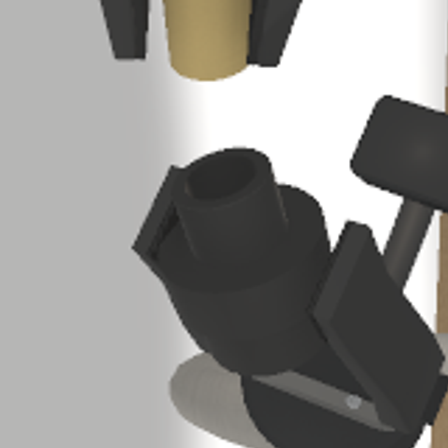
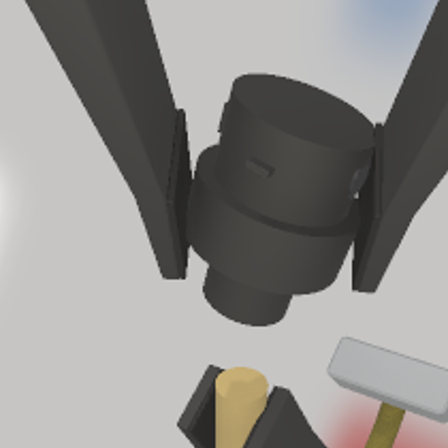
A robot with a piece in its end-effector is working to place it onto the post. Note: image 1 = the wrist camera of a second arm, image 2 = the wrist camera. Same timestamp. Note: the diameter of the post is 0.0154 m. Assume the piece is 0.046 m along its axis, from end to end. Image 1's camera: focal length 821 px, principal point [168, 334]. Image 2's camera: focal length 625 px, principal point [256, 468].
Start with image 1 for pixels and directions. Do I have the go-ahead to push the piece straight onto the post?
Not yet. Swing the piece's rear end 11.7° to the left and 7.6° further from the camera, pivoting on its leading end. Then slide it straight on.
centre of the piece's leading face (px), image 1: [220, 177]
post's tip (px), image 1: [211, 56]
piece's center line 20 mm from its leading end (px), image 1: [243, 249]
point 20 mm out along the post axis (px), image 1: [217, 144]
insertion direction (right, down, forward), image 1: [-0.10, -0.63, -0.77]
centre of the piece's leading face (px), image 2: [244, 299]
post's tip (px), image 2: [241, 384]
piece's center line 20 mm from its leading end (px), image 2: [268, 227]
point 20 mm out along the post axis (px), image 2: [243, 326]
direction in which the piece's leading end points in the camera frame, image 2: [-0.28, 0.62, 0.73]
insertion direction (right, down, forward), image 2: [-0.05, 0.66, 0.75]
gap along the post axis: 0.0285 m
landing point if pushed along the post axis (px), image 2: [241, 384]
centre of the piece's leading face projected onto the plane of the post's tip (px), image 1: [211, 56]
